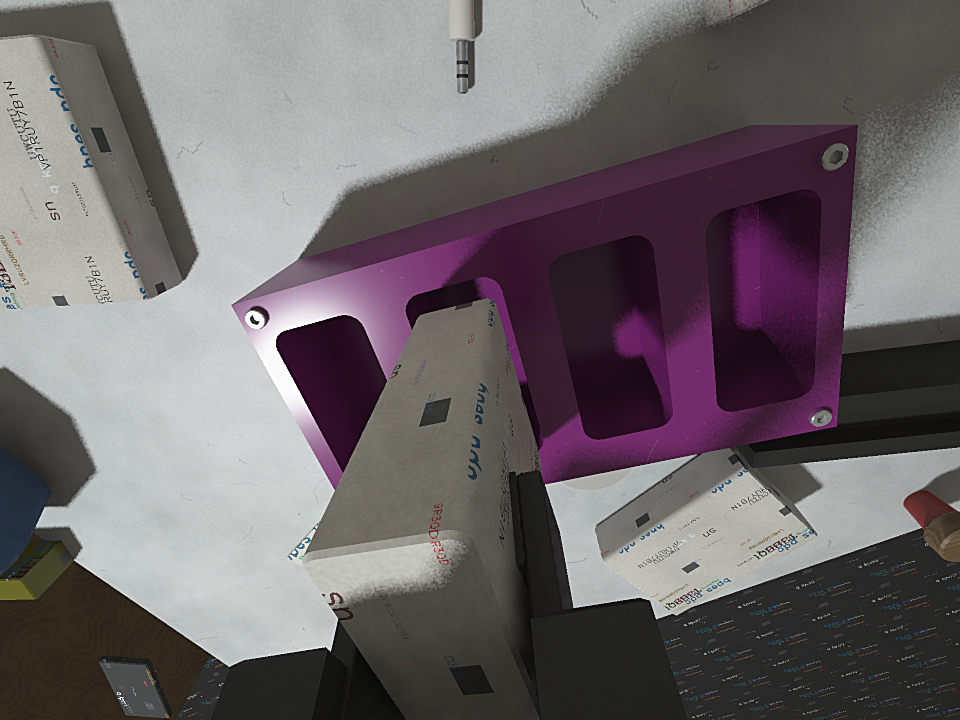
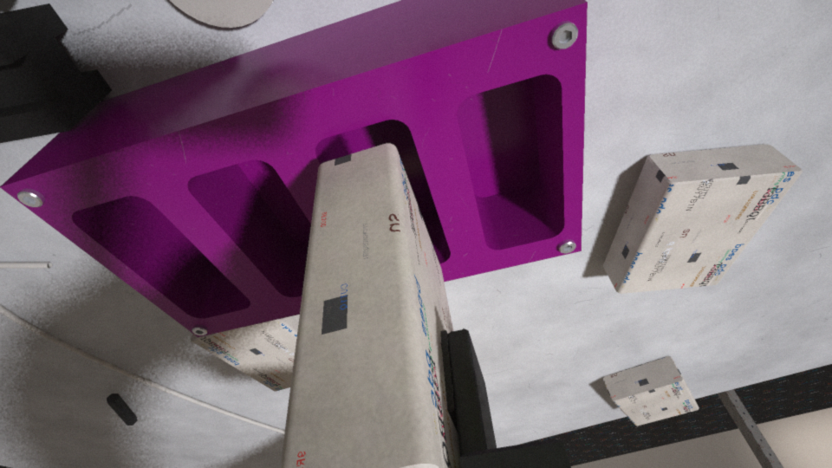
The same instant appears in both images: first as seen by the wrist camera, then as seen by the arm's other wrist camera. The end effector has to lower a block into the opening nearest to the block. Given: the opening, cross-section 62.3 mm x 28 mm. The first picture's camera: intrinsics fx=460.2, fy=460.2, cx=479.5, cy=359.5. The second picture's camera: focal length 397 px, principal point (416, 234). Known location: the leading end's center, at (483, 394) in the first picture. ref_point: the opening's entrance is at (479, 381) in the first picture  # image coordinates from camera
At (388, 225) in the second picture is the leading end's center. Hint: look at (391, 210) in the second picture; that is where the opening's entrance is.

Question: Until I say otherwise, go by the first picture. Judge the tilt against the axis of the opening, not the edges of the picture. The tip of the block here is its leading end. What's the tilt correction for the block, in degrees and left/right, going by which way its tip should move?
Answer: 2° left
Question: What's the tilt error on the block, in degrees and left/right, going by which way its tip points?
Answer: 2° right
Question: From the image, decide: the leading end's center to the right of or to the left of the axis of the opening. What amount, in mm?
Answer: right, 1.3 mm
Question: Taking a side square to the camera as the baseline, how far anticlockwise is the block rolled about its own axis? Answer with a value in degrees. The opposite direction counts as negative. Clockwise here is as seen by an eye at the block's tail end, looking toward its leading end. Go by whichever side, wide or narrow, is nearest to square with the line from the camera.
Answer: 21
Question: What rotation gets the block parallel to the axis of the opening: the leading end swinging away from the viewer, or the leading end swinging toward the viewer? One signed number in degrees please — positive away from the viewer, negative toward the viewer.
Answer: 1
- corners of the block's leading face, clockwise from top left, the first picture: (417, 317), (492, 298), (539, 460), (475, 471)
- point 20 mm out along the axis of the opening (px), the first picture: (477, 418)
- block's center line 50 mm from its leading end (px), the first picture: (467, 531)
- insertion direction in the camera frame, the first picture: [0.03, -0.45, 0.89]
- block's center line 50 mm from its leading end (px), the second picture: (400, 376)
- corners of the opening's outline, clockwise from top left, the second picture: (308, 142), (405, 114), (453, 260), (382, 277)
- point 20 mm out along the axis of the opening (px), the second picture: (393, 256)
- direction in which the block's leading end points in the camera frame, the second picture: [-0.10, -0.69, 0.72]
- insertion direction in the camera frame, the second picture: [-0.06, -0.70, 0.71]
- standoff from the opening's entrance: 7.1 mm
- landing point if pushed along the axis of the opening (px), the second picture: (387, 210)
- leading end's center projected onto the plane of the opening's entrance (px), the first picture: (483, 381)
